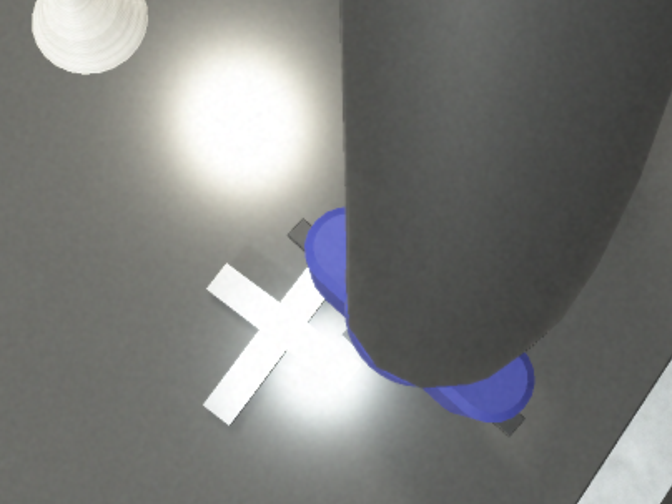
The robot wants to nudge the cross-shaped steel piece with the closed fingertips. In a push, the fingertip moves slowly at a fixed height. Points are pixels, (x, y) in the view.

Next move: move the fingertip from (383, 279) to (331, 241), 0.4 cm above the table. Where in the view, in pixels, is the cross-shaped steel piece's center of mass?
(283, 326)

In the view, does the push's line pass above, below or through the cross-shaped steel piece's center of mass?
Above it

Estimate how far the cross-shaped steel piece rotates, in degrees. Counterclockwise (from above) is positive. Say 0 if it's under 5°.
19
